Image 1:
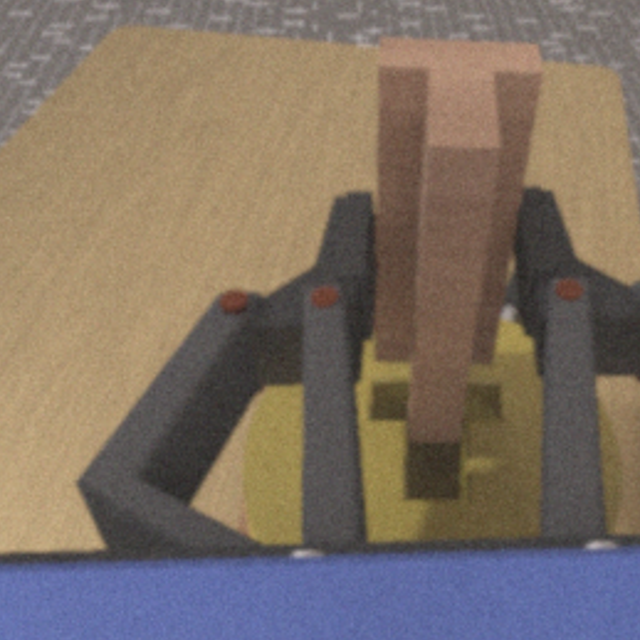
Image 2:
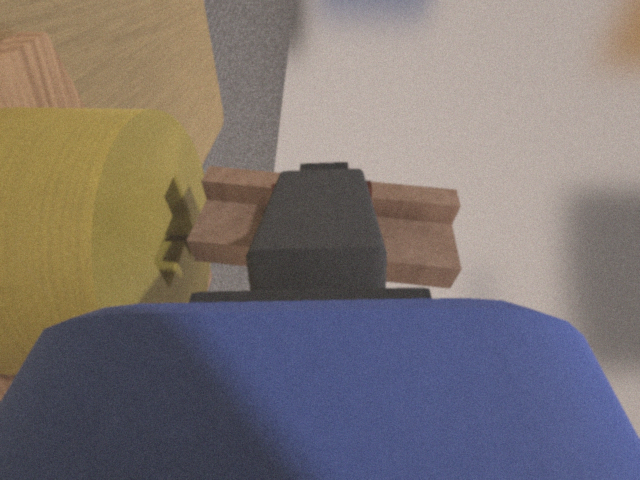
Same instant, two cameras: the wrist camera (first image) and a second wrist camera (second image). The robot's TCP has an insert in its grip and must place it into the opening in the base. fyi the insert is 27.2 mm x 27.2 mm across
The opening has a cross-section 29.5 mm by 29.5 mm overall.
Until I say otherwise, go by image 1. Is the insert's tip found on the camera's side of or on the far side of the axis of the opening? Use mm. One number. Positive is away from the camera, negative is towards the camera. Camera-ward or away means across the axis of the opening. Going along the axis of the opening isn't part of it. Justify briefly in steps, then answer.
Image 1: tip at (433, 384), opening at (436, 435)
Image 2: tip at (204, 221), opening at (176, 238)
Let g be the gap along the axis, d the offset away from image 1's camera, and s the offset to the right in image 1
s ≈ -1.4 mm
In image 1 it looks 10.6 mm out along the axis: 0.57 g + 0.82 d = 10.6
In image 2 it looks 9.1 mm out along the axis: 0.92 g + 0.27 d + 0.27 s = 9.1
Solving: g = 8.2 mm, d = 7.2 mm
=> 7.2

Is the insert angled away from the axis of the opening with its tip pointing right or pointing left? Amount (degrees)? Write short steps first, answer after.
Tip at (433, 384)
50 mm back along its center line: (448, 234)
If it were straight, that would be at (442, 214)
The difference has a component of 6.3 px right
At about 5.3 px/mm, that's 6.3 / 5.3 = 1.2 mm
Its back end leans asin(1.2 / 50) = 1° that way, so its tip points left
=> 1 degree left

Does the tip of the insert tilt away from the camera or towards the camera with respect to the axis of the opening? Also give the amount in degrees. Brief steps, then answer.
If it were straight, the insert would be seen about 38° from end-on
It's seen about 32° from end-on
Its back end leans 38 - 32 = 6° towards the camera, so its tip points away from the camera
=> 6 degrees away
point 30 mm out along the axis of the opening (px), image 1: (442, 344)
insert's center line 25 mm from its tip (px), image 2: (275, 228)
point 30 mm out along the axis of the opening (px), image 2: (265, 239)
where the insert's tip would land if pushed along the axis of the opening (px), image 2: (181, 220)
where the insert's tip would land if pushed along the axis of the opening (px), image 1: (432, 407)
